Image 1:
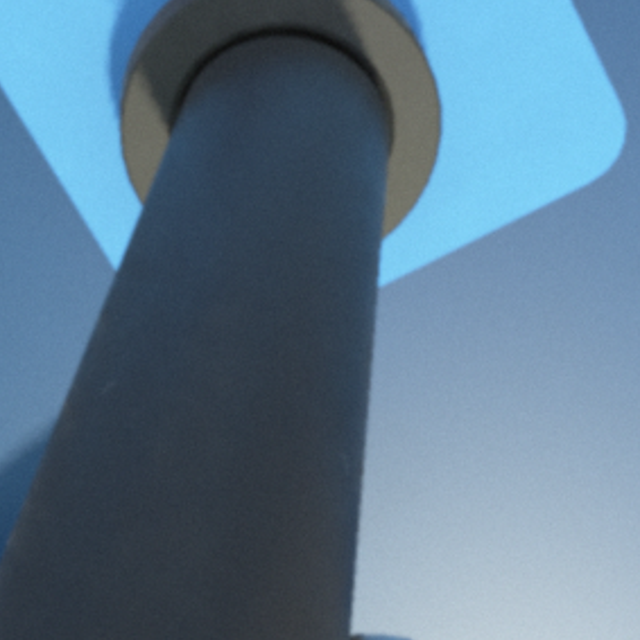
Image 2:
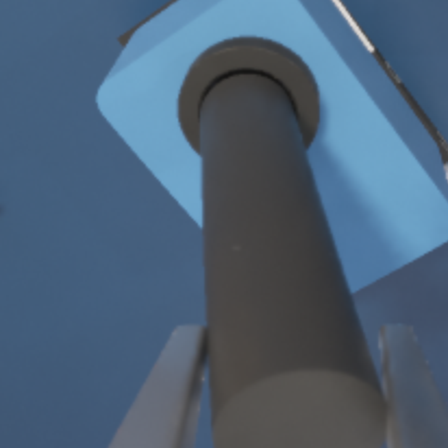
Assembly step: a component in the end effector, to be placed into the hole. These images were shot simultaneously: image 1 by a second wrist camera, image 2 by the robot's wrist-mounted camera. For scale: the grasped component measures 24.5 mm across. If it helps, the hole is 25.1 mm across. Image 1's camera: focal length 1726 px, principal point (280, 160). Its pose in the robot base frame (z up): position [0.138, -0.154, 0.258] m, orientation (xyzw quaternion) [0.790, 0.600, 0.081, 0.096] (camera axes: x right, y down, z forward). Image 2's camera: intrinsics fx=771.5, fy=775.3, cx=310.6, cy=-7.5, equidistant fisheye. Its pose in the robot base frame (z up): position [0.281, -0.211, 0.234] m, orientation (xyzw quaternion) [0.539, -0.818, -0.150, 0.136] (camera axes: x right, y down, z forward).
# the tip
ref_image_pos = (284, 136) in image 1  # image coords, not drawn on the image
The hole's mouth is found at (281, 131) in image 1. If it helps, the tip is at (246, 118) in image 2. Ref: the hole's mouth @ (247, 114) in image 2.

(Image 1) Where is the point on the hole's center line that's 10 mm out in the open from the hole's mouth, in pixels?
(288, 161)
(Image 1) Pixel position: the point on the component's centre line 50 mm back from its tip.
(236, 341)
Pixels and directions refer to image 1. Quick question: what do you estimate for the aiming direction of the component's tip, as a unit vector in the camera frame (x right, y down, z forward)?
[0.09, -0.38, 0.92]
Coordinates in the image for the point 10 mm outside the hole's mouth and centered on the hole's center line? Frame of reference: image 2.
(244, 131)
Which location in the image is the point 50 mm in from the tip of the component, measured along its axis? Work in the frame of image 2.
(262, 216)
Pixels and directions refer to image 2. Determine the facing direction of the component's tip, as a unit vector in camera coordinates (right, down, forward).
[-0.14, -0.25, 0.96]
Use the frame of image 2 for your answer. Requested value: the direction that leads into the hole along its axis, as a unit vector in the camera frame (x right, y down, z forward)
[0.01, -0.30, 0.95]
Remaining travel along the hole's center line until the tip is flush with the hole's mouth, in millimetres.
2 mm
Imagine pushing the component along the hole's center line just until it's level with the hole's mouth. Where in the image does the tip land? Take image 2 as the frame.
(247, 114)
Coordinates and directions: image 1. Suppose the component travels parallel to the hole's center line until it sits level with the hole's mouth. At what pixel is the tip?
(283, 130)
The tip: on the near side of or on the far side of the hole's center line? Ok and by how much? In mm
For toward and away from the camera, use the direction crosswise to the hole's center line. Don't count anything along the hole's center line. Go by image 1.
0 mm
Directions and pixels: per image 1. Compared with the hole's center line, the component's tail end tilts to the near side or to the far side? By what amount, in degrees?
0 deg
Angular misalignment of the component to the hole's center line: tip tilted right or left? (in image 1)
Right
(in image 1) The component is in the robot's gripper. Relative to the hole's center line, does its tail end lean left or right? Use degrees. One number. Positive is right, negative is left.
-9
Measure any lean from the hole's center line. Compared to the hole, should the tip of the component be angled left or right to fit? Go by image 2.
Right.
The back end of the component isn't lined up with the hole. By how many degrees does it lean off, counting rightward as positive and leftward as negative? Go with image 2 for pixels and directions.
+8°
